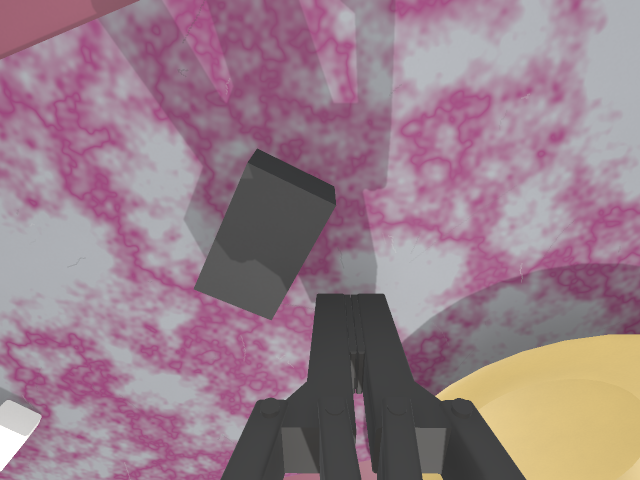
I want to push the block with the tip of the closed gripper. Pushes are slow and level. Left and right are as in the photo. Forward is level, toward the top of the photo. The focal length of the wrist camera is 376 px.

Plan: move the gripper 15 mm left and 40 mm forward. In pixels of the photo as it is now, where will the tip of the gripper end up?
[306, 210]

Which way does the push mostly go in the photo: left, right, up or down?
up

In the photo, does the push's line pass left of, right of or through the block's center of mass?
Right of it

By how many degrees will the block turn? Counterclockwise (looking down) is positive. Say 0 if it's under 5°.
27

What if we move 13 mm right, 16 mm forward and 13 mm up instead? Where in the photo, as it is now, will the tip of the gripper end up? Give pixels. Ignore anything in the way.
[394, 296]
